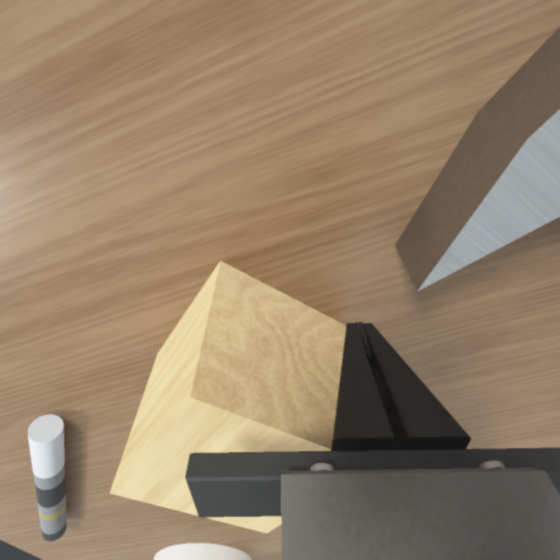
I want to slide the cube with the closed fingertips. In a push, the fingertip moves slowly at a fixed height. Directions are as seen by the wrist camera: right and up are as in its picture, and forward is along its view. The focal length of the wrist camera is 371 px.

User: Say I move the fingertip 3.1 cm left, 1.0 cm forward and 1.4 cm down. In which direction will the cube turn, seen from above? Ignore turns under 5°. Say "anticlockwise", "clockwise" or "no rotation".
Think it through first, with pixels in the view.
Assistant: The push goes from (357, 329) to (263, 364).
In the view, it goes mostly left.
The center of mass is at (243, 397). Projected to the push's height, it's at (243, 402).
The push's line passes above the center of mass.
Pushing left, above the center of mass, turns it counterclockwise.
Answer: anticlockwise
